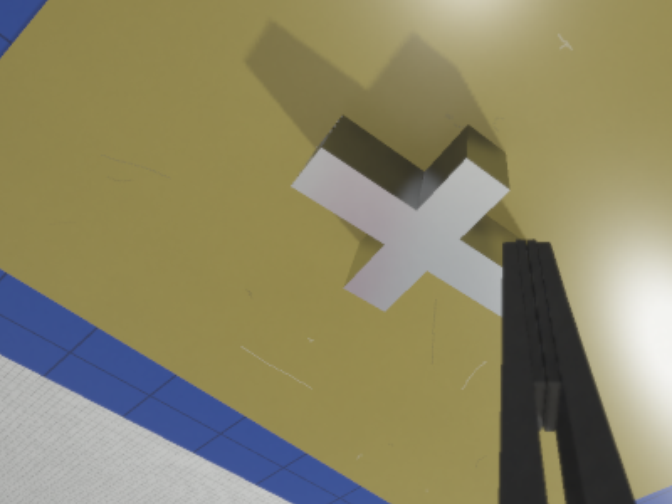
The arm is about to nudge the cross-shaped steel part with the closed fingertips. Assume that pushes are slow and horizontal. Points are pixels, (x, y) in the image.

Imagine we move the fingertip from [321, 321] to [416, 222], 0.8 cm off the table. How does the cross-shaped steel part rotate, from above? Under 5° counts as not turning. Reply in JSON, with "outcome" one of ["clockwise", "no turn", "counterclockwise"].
{"outcome": "no turn"}
